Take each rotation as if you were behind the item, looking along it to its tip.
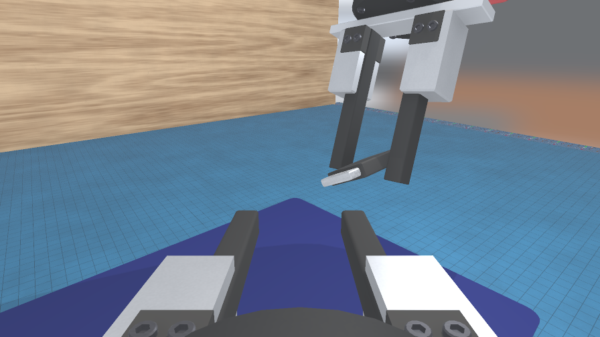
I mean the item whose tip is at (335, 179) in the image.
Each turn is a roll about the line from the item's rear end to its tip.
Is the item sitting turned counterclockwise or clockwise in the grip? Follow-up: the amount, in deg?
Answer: clockwise, 23 degrees
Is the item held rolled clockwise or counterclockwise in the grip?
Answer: clockwise
